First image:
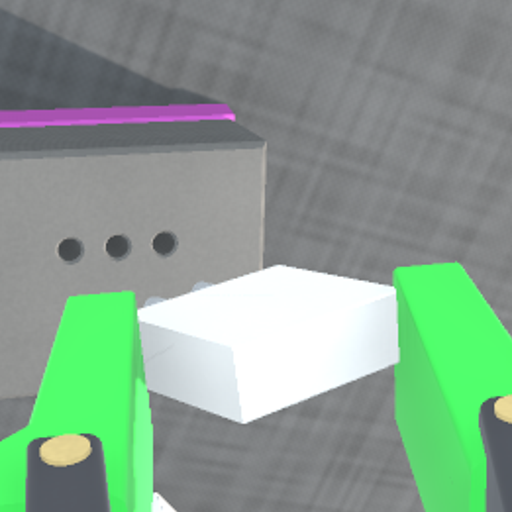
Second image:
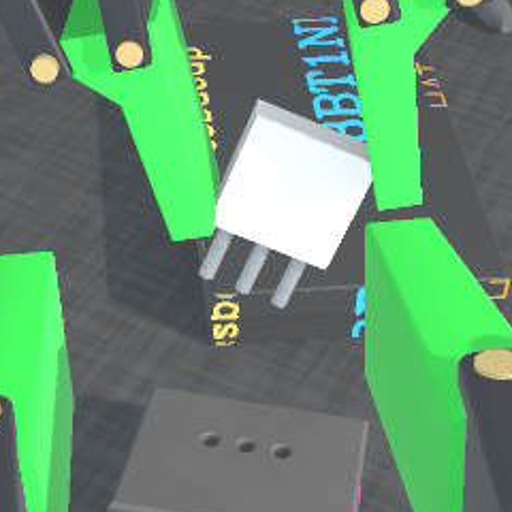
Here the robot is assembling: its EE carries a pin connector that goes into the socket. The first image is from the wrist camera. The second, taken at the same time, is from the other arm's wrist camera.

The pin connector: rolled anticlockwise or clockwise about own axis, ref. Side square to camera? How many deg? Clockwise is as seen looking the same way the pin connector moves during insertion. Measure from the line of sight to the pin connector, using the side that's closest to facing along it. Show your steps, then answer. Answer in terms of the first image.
Across its leading end, its midline runs from [151, 297] to [154, 317]
Square to the camera, that would run from [155, 297] to [150, 318]
So it's rolled about 28° anticlockwise
Final answer: 28 degrees anticlockwise
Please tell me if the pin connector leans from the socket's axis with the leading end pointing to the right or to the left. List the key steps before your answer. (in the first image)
Leading end at [153, 307]
30 mm back along its center line: [289, 344]
If it were straight, that would be at [217, 388]
The difference has a component of 76.6 px to the right
At about 8.1 px/mm, that's 76.6 / 8.1 = 9.5 mm
Its rear end leans asin(9.5 / 30) = 18° that way, so its leading end points to the left
Final answer: Left
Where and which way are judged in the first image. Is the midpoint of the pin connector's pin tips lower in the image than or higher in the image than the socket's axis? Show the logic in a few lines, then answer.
Leading end at [153, 307], socket at [117, 247]
Gap along the axis ≈ 39.0 mm
Pushed straight in, it lands at [93, 233]
Its miss has a component of 15.8 px toward the top of the picture
Scale that way ≈ 5.88 px/mm
Offset = 15.8 / 5.88 = 2.7 mm
Final answer: Higher
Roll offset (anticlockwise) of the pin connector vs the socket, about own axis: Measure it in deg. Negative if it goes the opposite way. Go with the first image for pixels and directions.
+7
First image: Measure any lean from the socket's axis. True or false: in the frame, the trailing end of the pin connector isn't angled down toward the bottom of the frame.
True
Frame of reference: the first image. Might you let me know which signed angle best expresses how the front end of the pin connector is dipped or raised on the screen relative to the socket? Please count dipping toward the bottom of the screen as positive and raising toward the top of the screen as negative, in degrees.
+7°
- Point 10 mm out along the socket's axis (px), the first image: [132, 264]
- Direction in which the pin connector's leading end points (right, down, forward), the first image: [-0.60, -0.22, 0.77]
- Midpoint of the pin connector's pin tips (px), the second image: [242, 289]
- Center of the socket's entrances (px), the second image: [245, 445]
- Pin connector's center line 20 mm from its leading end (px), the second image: [282, 206]
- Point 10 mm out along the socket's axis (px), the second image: [249, 410]
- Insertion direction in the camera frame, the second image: [-0.04, 0.79, 0.62]
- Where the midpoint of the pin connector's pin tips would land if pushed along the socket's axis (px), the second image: [230, 434]
